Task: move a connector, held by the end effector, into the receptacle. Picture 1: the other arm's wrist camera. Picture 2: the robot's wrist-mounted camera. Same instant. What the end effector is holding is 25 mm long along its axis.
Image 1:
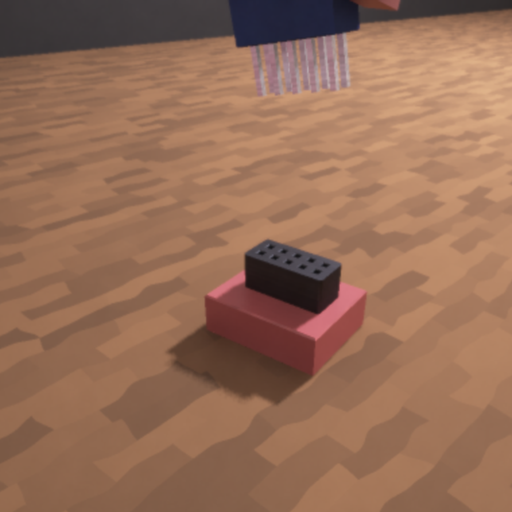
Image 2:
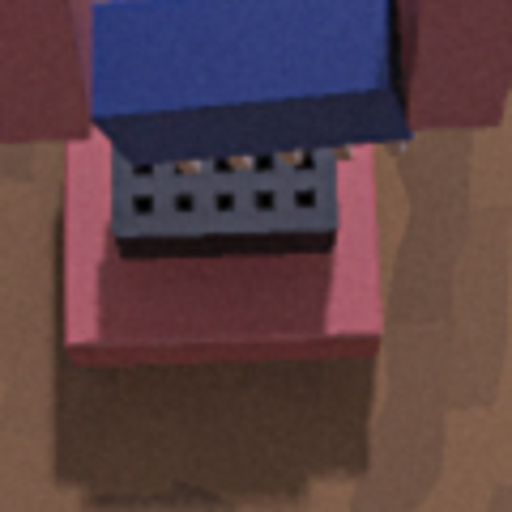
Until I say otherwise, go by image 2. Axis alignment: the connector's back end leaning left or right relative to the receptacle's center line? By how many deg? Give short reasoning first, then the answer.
Lower end at (292, 133)
20 mm back along its center line: (249, 65)
If it were straight, that would be at (295, 63)
The difference has a component of 45.8 px left
At about 11.31 px/mm, that's 45.8 / 11.31 = 4.0 mm
Its back end leans asin(4.0 / 20) = 12° that way, so its lower end points right
Answer: Left, 12 deg

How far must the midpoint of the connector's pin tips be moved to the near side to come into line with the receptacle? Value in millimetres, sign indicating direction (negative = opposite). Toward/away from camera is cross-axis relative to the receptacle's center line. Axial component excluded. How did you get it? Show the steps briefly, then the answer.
Image 2: lower end at (292, 133), receptacle at (224, 182)
Image 1: lower end at (302, 91), receptacle at (292, 258)
Let g be the gap along the axis, d the offset away from image 2's camera, and s the offset to the right in image 2
s ≈ 7.7 mm
In image 2 it looks 4.4 mm out along the axis: 0.29 g + 0.96 d - 0.05 s = 4.4
In image 1 it looks 39.3 mm out along the axis: 0.88 g + 0.4 d - 0.25 s = 39.3
Solving: g = 51.7 mm, d = -10.6 mm
Answer: -10.6

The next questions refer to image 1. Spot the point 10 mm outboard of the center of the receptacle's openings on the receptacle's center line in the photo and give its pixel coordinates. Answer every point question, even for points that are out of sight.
(293, 229)

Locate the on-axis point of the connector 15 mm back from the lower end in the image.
(294, 19)

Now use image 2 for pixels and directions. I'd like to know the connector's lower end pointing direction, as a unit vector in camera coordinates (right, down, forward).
[0.20, 0.31, 0.93]

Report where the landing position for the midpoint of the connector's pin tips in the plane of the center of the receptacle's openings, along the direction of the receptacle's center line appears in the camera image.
(288, 261)

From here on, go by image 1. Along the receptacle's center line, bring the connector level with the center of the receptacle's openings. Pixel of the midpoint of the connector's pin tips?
(295, 279)
